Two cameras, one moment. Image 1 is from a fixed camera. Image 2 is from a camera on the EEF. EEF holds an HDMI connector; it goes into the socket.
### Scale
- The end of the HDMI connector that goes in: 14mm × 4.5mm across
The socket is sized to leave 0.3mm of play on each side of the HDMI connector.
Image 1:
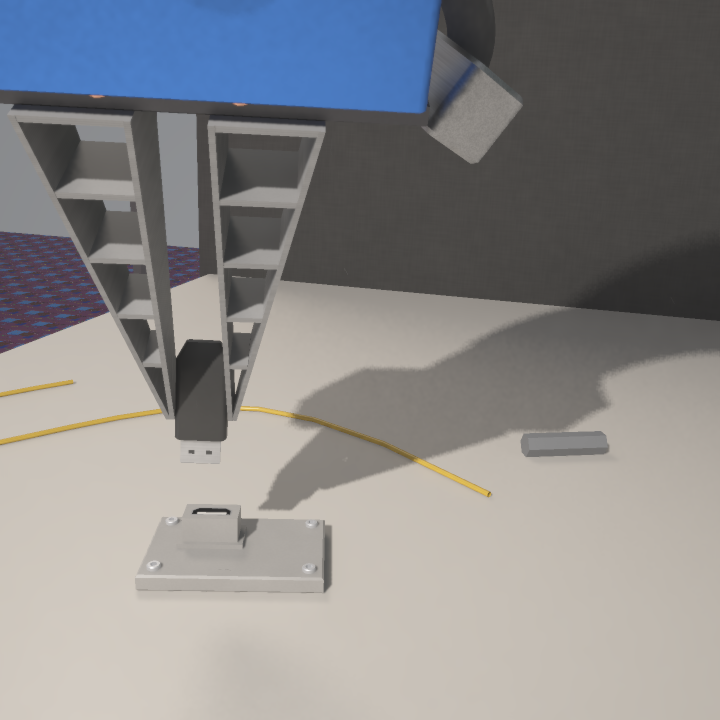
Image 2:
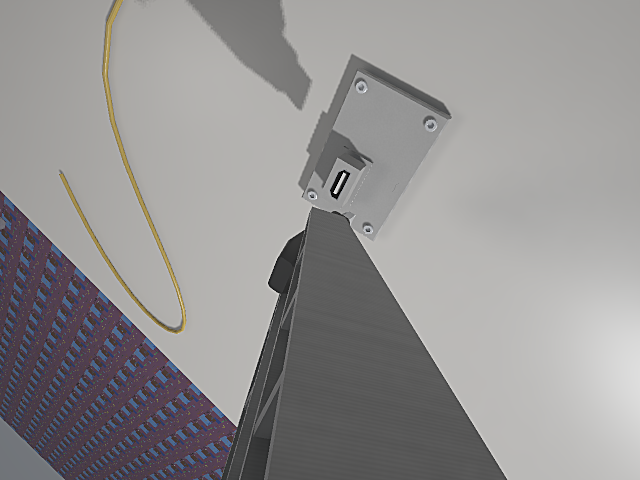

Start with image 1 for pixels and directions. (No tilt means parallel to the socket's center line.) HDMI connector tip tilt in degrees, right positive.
-3

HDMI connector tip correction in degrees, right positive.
3

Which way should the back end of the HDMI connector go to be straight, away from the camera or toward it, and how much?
Toward the camera, 5 degrees.

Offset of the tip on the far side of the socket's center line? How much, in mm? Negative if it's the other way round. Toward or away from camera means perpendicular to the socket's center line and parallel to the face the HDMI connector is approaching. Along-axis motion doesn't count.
-14

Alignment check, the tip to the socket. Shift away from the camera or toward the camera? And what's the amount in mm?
14 mm away

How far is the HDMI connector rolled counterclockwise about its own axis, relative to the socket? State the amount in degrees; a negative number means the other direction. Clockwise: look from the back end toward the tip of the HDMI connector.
3

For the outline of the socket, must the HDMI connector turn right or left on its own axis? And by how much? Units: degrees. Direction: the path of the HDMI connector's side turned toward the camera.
3° left
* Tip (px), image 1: x=200, y=461
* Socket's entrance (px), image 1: x=211, y=511
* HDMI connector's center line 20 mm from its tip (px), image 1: x=202, y=408
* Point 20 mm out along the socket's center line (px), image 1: x=211, y=464
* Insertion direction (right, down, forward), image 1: [-0.04, 0.96, 0.29]
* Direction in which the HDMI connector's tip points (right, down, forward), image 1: [-0.06, 0.98, 0.19]
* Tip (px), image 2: x=343, y=226
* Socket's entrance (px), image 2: x=338, y=184
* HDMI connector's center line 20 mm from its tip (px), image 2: x=319, y=245
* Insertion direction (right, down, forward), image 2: [0.39, -0.41, 0.82]
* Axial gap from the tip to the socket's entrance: 27 mm
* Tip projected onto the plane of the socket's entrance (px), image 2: x=363, y=202
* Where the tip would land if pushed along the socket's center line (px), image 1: x=202, y=529
